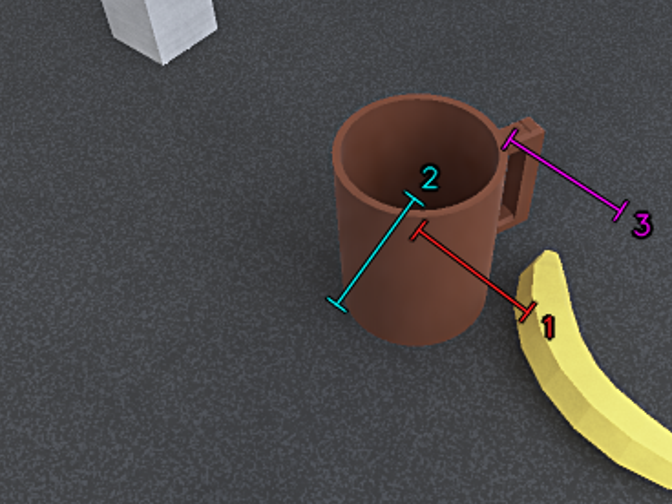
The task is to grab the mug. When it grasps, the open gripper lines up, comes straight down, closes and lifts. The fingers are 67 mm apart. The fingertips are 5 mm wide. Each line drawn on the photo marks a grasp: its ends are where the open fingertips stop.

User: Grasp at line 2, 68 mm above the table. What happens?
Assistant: It's held firmly, and lifts cleanly.
